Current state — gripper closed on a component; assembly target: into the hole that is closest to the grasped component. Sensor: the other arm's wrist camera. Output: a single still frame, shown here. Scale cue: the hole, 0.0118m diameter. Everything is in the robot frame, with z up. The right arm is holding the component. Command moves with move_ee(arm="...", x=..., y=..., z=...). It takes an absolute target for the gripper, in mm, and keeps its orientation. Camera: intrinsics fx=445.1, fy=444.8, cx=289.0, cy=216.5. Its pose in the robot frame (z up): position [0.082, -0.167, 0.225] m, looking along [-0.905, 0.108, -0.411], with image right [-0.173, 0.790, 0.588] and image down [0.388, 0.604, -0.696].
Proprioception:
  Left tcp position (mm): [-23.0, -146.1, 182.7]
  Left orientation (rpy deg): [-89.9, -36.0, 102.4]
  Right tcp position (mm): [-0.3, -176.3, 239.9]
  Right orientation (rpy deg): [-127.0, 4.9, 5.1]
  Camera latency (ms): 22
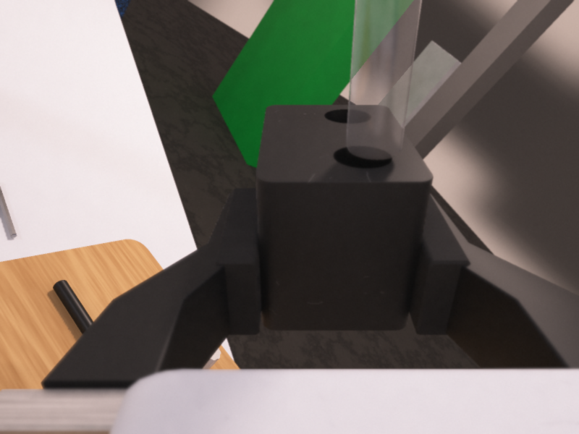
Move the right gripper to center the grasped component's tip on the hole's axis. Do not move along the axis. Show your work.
Now at [-0.3, -176.3, 239.9]
Move by [0.2, -1.6, -1.2]
x: -0.3 + 0.2 = -0.1
y: -176.3 - 1.6 = -177.9
z: 239.9 - 1.2 = 238.7
=> move_ee(arm="right", x=-0.1, y=-177.9, z=238.7)

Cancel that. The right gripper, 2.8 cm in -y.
move_ee(arm="right", x=-0.3, y=-204.3, z=239.9)
